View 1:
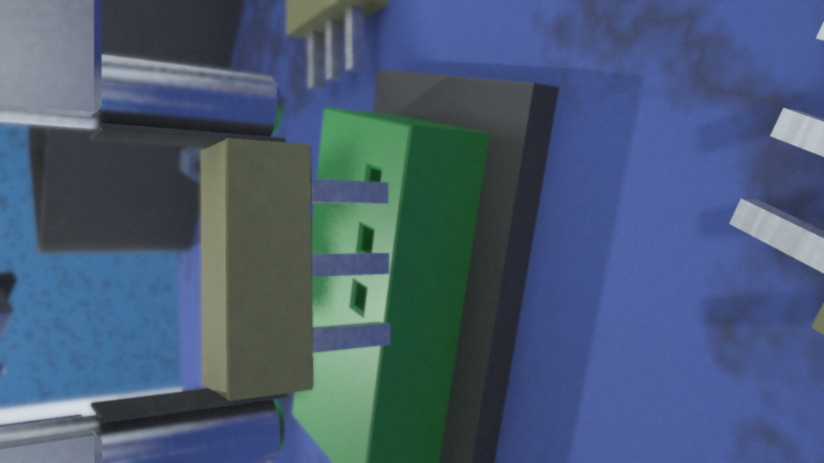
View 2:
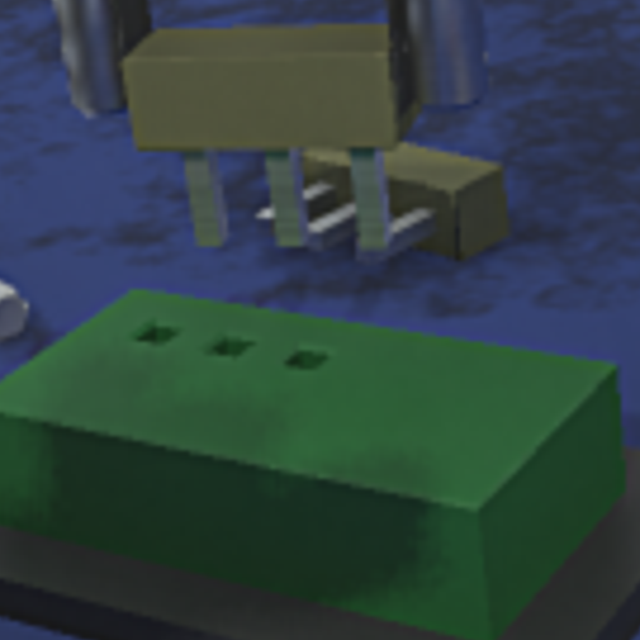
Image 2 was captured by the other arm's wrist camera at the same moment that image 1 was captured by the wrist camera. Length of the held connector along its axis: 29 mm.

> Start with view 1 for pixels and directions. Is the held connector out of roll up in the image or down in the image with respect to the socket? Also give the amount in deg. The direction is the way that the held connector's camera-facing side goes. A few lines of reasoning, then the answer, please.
Across its leading end, its midline runs from (382, 183) to (384, 343)
Matched to the socket, that would run from (393, 184) to (374, 338)
So it's rolled about 15° up in the image
So: Up, 15 deg
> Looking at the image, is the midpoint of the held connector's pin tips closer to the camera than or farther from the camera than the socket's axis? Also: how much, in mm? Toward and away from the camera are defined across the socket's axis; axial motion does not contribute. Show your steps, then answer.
View 1: leading end at (383, 263), socket at (365, 240)
View 2: leading end at (293, 241), socket at (230, 343)
Let g be the gap along the axis, d the offset away from view 1's camera, and s the offset downward in view 1
s ≈ 4.2 mm
In view 1 it looks -3.2 mm out along the axis: 0.88 g + 0.48 d - 0.01 s = -3.2
In view 2 it looks 12.6 mm out along the axis: 0.9 g - 0.4 d - 0.16 s = 12.6
Solving: g = 6.5 mm, d = -18.5 mm
So: Closer, 18.5 mm
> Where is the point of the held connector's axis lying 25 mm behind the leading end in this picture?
(241, 267)
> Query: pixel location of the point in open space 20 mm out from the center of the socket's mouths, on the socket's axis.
(269, 241)
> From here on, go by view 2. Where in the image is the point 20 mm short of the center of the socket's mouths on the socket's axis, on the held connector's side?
(208, 205)
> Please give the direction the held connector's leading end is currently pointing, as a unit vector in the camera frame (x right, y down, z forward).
[0.12, 0.91, 0.40]
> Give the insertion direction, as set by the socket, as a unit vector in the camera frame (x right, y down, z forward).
[0.12, 0.91, 0.40]
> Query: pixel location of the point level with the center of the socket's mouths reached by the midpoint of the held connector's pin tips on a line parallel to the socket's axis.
(299, 284)
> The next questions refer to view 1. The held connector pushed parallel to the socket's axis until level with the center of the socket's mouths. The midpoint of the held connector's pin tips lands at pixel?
(415, 262)
